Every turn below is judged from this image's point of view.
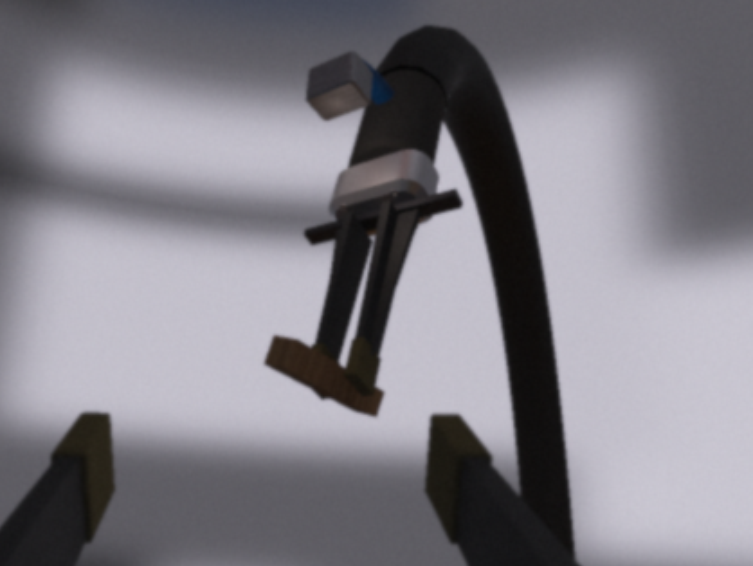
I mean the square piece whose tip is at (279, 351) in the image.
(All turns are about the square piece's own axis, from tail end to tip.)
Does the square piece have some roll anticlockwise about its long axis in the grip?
no

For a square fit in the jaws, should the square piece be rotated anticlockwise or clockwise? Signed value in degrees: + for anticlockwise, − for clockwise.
16
